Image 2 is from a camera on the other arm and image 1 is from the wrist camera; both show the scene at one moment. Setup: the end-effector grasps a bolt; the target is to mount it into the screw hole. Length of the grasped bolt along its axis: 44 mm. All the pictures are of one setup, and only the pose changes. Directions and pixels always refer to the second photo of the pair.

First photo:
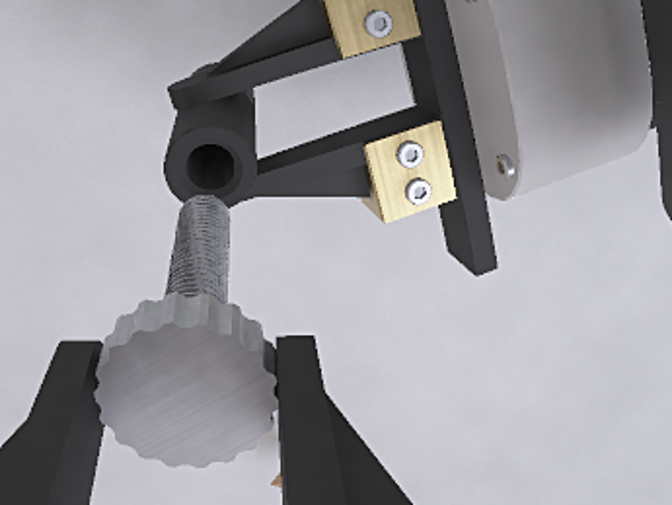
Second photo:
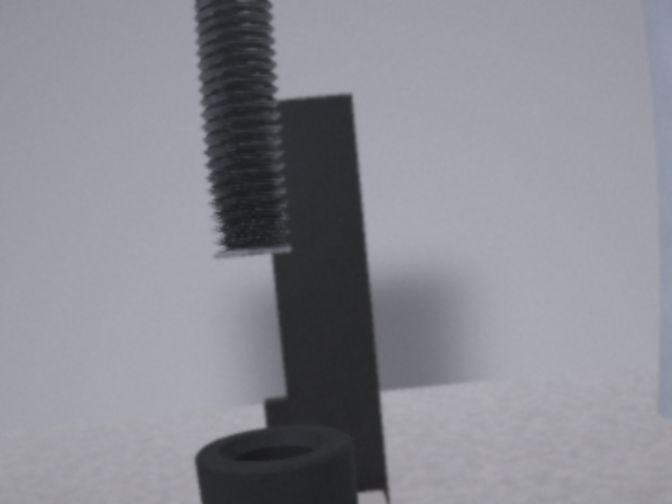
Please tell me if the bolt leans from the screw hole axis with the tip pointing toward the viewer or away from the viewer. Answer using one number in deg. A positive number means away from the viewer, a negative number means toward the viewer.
0

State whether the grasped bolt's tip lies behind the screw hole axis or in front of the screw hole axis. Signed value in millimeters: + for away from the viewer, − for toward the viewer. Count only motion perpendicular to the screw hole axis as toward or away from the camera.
0.0

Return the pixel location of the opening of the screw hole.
[273, 444]

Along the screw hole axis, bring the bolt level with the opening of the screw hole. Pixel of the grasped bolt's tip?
[273, 444]

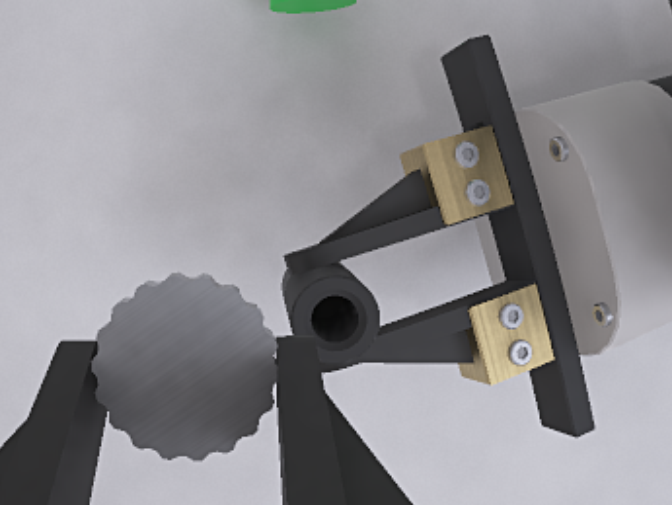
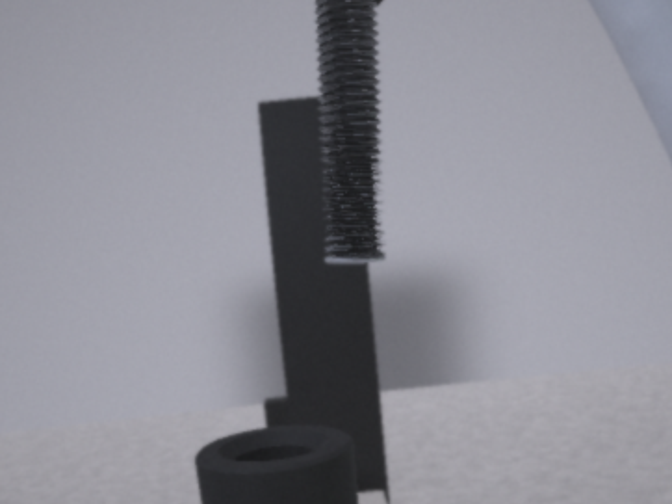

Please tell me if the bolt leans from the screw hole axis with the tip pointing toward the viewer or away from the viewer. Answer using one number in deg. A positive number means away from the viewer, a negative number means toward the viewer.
3

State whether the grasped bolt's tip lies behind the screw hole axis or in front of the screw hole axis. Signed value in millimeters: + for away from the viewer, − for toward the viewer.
20.5

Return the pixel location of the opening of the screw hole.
[273, 444]

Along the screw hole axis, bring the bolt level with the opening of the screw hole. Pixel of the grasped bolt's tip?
[366, 394]

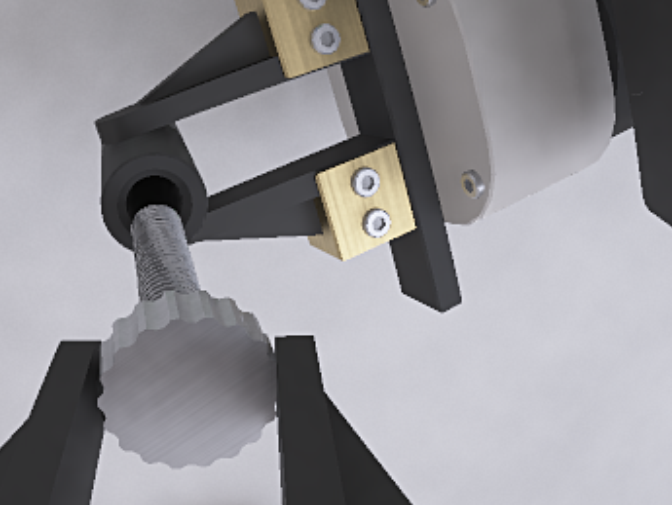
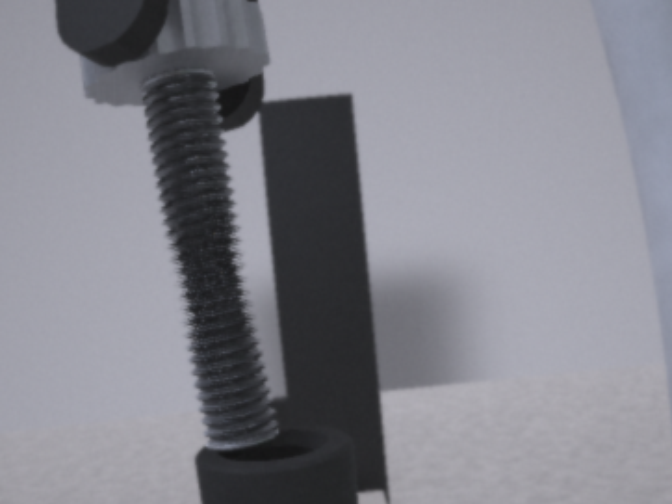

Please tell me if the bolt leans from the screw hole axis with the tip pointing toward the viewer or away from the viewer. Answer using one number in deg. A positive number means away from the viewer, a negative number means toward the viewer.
-2

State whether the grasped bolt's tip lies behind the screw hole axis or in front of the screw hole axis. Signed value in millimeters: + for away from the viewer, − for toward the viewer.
1.3

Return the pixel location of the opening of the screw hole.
[273, 444]

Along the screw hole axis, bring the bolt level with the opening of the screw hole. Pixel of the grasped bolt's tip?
[243, 445]

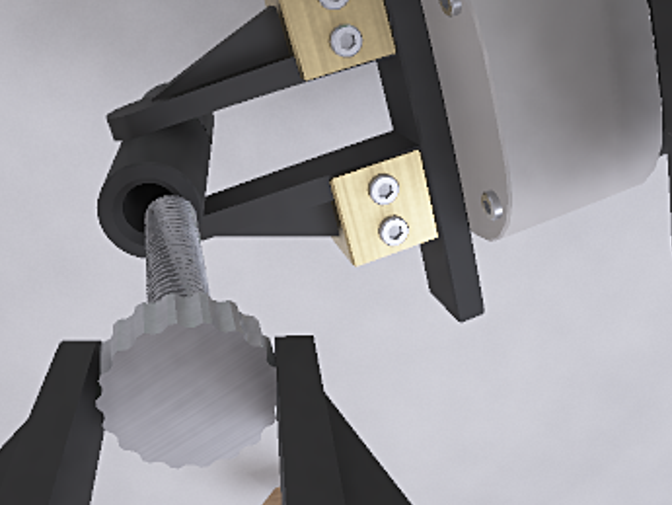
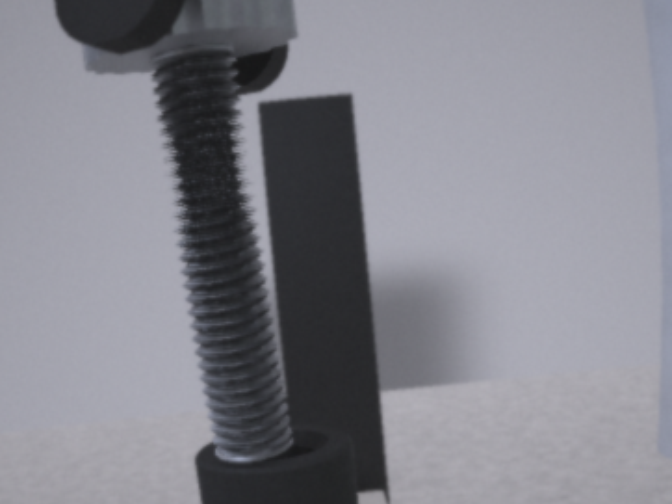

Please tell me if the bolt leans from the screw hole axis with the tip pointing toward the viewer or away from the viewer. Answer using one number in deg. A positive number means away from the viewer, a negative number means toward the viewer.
7

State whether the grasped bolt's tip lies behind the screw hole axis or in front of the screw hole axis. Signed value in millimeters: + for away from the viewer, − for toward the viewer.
-2.7

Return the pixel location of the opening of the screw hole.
[273, 444]

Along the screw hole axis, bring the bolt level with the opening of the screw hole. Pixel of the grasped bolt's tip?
[255, 454]
